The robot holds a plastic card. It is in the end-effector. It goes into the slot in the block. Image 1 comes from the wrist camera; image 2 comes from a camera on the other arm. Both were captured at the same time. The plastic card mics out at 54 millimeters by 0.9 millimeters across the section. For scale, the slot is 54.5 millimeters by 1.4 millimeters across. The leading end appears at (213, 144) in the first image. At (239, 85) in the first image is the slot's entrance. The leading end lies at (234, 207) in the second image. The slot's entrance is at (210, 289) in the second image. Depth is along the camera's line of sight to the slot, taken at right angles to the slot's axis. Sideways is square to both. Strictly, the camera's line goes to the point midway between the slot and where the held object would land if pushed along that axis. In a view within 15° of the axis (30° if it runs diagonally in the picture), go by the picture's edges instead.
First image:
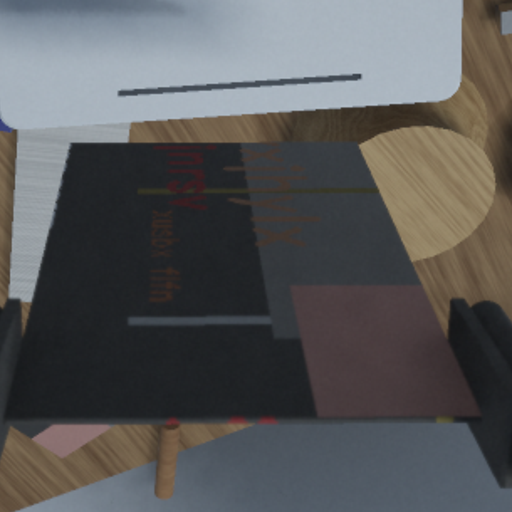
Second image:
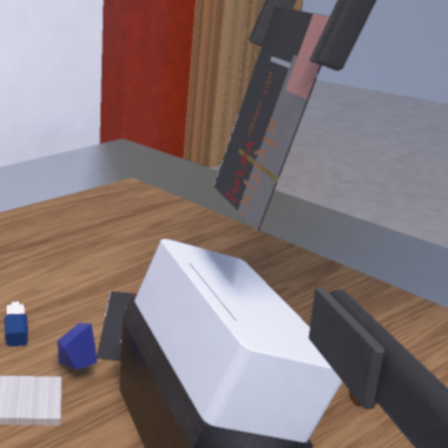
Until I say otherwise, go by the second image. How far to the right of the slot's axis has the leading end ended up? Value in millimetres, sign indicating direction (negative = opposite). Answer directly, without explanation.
-6.1

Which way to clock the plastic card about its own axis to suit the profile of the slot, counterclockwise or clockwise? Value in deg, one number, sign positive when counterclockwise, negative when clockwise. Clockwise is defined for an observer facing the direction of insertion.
4

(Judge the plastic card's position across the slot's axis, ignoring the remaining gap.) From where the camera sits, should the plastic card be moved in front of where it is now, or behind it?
in front

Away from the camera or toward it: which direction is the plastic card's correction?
Toward the camera.

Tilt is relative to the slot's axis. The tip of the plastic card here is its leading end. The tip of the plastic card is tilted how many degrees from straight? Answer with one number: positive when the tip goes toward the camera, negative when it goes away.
-3°

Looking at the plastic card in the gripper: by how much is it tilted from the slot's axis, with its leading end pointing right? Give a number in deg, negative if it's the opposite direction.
5

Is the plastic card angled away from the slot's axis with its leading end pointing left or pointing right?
right

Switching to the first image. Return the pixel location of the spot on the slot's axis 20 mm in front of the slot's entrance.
(244, 105)

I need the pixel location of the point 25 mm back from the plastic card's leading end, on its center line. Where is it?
(219, 198)

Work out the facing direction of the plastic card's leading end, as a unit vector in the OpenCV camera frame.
[-0.01, -0.41, 0.91]

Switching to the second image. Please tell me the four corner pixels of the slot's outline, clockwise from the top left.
(188, 263), (191, 263), (236, 320), (233, 319)

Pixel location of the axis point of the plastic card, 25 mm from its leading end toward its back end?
(253, 154)

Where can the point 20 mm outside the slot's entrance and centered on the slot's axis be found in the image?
(229, 251)

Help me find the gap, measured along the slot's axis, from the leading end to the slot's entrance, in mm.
38.4 mm

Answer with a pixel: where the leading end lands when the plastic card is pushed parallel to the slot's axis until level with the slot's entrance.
(199, 280)

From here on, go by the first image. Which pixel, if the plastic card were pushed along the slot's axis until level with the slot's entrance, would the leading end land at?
(208, 99)

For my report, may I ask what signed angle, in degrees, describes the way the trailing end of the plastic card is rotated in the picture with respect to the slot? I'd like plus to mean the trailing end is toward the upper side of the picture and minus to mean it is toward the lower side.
-6°

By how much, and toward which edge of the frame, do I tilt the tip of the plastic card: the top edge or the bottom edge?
6° toward the bottom edge

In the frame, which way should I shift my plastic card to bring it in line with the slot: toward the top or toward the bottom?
top

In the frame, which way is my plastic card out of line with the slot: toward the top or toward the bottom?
bottom
